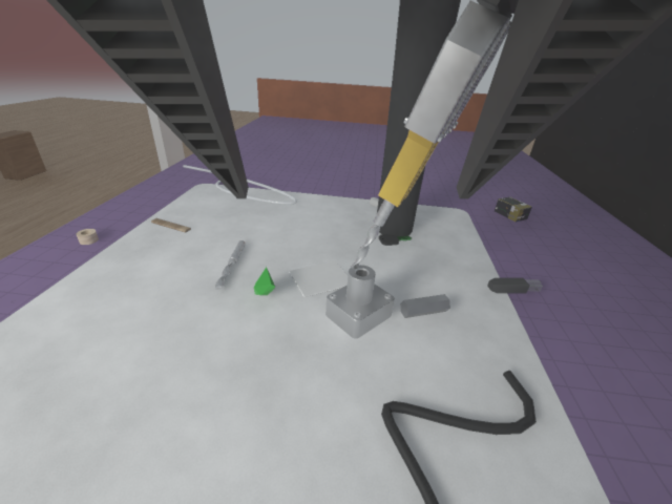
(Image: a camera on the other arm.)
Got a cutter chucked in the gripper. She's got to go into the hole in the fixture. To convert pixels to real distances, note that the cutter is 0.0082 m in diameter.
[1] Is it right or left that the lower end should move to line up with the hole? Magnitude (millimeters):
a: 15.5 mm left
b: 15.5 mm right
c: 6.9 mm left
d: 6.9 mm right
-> d

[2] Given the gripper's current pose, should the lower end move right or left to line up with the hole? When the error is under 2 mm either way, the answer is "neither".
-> Right

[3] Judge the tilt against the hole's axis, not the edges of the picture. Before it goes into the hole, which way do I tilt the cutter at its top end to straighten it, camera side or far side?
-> Far side

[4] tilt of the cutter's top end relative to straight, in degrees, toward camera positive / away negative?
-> +6°

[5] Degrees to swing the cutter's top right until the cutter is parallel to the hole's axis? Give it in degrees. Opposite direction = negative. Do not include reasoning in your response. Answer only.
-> -18

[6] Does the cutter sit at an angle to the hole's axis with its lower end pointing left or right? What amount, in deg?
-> 18 degrees left
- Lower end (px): (354, 267)
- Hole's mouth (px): (361, 272)
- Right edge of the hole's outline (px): (368, 272)
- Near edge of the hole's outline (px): (361, 275)
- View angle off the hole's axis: 55 degrees
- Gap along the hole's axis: 3.0 mm
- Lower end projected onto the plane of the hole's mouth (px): (353, 270)
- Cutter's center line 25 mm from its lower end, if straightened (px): (356, 241)
